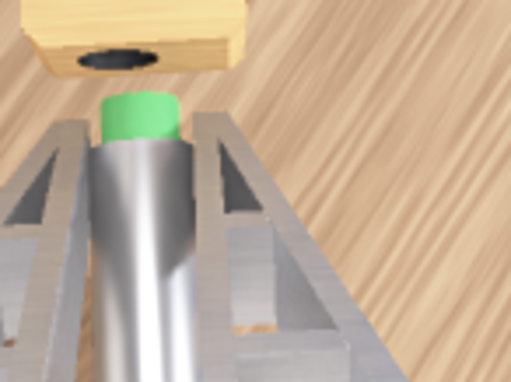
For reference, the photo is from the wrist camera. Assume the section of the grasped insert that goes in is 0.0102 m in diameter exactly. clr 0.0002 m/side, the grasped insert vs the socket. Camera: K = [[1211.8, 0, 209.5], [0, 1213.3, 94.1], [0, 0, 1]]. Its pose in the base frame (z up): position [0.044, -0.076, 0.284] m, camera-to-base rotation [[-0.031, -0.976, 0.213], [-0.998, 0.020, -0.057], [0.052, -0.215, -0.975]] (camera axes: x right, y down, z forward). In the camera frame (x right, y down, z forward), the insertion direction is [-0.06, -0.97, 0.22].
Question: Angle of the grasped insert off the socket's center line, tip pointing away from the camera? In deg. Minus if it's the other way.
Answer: 0
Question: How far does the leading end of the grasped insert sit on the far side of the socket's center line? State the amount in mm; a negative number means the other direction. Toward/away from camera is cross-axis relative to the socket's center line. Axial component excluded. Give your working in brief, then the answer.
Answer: Tip at (139,100), socket at (118,60)
Gap along the axis ≈ 4.9 mm
Pushed straight in, it lands at (137,63)
Its miss has a component of 4.2 px further from the camera
Scale that way ≈ 1.99 px/mm
Offset = 4.2 / 1.99 = 2.1 mm
Answer: 2.1
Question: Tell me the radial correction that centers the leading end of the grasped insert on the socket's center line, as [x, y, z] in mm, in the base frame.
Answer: [0.0, 2.4, 2.1]
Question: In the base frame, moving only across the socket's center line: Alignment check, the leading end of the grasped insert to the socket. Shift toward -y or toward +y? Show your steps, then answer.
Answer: Move to the right ≈ -2.4 mm, along [0.02, -1.00, 0.00]
Move further from the camera ≈ -2.1 mm, along [-0.01, 0.00, -1.00]
y: -2.4 × -1.0 + -2.1 × 0.0 = 2.4 mm
Answer: +y
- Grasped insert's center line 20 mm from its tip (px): (146,258)
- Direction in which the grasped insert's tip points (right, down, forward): [-0.06, -0.97, 0.22]
